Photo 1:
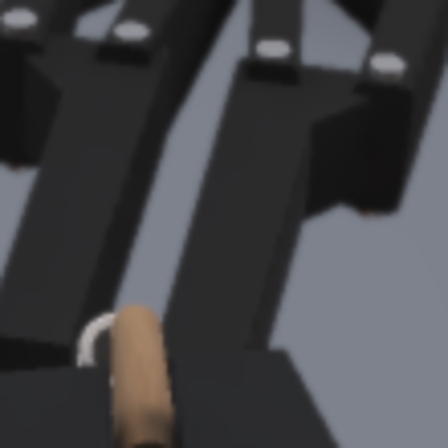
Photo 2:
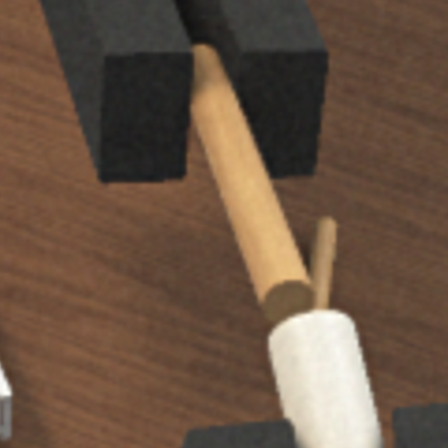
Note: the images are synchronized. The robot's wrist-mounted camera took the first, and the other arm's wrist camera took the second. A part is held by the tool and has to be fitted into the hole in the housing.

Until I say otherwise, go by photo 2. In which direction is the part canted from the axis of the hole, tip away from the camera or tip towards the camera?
towards
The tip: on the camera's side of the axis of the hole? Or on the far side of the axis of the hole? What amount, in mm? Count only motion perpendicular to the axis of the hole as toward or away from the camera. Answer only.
camera's side, 2.0 mm
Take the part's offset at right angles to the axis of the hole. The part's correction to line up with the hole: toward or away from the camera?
Away
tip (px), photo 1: (135, 329)
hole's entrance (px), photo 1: (118, 350)
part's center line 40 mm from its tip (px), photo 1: (146, 441)
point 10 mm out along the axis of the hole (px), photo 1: (122, 325)
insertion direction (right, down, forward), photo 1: [-0.03, 0.22, 0.98]
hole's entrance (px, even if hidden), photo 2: (310, 330)
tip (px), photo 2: (288, 302)
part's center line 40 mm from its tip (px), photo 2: (211, 100)
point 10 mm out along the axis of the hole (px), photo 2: (287, 237)
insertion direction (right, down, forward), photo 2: [0.21, 0.91, -0.35]
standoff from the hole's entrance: 2.3 mm
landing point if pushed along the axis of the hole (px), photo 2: (294, 324)
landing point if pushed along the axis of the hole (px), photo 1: (134, 335)
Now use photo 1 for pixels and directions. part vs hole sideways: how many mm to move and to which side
1.7 mm, left
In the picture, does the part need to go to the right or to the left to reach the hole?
It needs to go to the left.
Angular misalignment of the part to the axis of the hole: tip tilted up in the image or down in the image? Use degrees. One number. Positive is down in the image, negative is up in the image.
-28
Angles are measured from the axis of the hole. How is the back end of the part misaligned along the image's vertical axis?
Tilted down
